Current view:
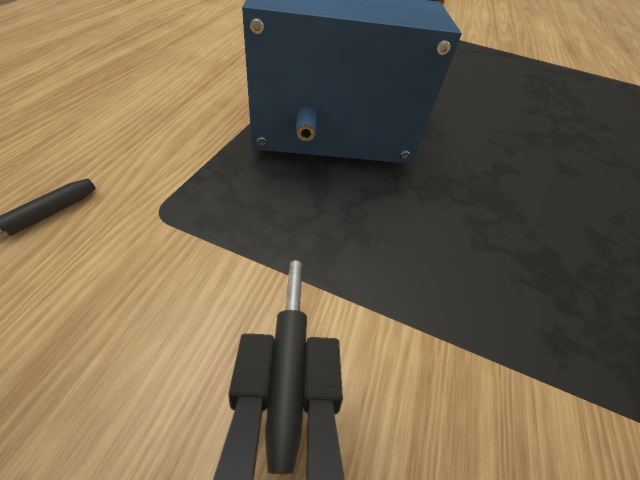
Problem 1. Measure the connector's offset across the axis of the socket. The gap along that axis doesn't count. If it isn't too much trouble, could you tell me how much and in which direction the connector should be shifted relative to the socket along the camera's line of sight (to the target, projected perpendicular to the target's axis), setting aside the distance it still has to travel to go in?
1.1 mm away from the camera
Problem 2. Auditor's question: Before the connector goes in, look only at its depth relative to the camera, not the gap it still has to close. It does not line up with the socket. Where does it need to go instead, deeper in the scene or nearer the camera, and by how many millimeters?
Deeper in the scene, 1.1 mm
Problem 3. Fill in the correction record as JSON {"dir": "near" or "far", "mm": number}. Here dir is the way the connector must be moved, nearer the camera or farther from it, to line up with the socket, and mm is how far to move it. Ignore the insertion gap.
{"dir": "far", "mm": 1.1}
